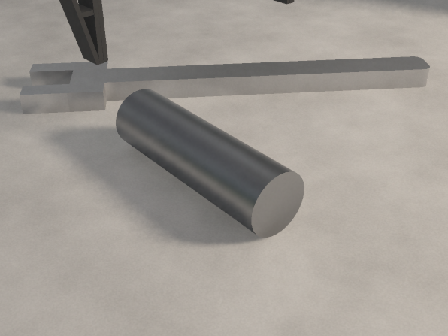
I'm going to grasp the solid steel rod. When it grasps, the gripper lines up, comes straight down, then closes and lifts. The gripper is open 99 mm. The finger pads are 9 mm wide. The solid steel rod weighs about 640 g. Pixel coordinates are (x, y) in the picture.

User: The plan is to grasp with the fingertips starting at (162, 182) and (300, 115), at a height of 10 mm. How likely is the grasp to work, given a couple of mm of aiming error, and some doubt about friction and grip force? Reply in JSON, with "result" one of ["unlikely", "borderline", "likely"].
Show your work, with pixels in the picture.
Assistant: Way in: clear.
The fingers overlap it by 22 mm from their tips.
Width at the pads: 31 mm
Once gripped, the pads press on it head-on.
Weight: about 640 g
Center of mass: (201, 155), 2 mm horizontally from the middle of where it's gripped
The pads can hold that.
Answer: {"result": "likely"}
